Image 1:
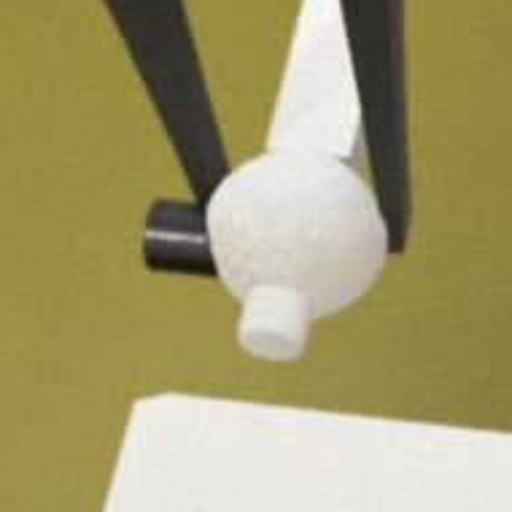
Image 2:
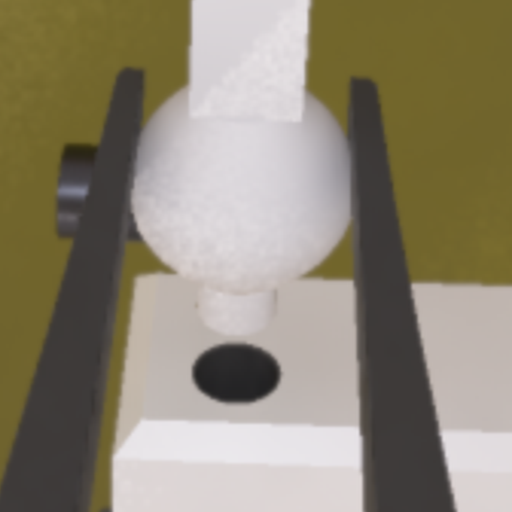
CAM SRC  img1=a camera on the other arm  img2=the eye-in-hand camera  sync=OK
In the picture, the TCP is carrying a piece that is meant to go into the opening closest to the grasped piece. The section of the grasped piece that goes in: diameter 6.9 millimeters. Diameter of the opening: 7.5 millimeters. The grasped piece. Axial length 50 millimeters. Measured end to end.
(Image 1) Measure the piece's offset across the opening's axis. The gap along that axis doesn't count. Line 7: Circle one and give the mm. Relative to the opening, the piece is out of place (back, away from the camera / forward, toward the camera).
Forward, toward the camera, 2 mm
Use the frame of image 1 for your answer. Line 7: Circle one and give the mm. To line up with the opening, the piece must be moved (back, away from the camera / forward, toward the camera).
Back, away from the camera, 2 mm
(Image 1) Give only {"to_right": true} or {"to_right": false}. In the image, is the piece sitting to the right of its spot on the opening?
{"to_right": false}
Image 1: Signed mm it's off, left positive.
1 mm
